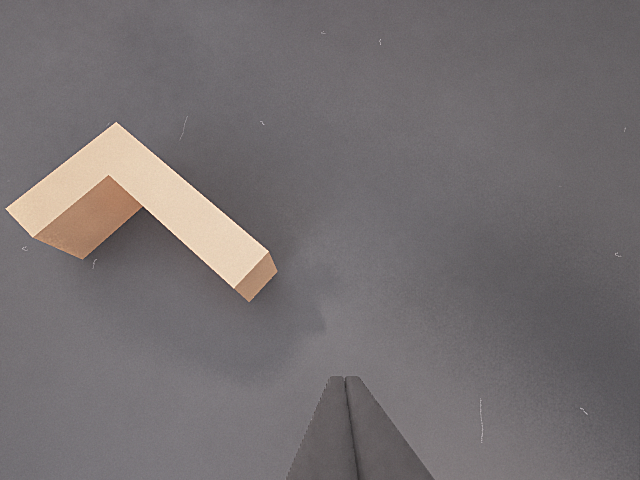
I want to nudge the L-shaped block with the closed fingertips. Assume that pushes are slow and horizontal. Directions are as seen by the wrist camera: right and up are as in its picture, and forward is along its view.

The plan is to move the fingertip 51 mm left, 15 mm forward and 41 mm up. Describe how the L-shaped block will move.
It slides along with almost no turn.
